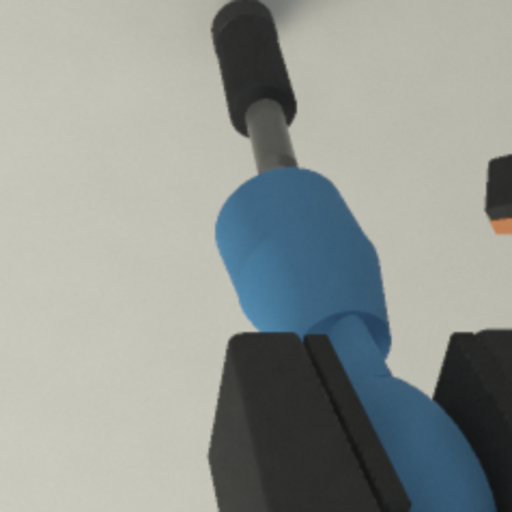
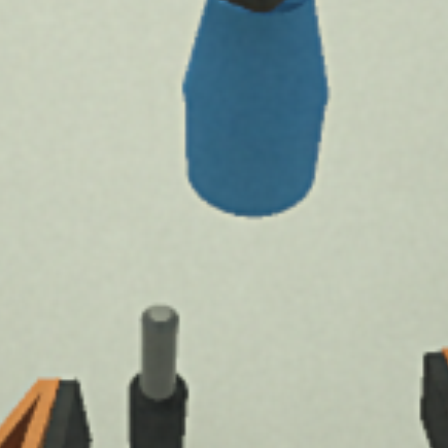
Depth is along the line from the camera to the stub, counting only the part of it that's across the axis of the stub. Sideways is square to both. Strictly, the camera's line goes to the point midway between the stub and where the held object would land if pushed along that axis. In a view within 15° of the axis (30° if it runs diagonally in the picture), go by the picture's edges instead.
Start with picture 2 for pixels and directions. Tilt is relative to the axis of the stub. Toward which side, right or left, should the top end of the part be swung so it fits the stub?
right
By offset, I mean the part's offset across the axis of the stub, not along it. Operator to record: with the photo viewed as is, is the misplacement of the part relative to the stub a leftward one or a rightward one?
Rightward
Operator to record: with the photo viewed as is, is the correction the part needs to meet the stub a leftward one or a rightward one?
Leftward
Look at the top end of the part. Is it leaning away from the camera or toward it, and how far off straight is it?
Toward the camera, 7 degrees
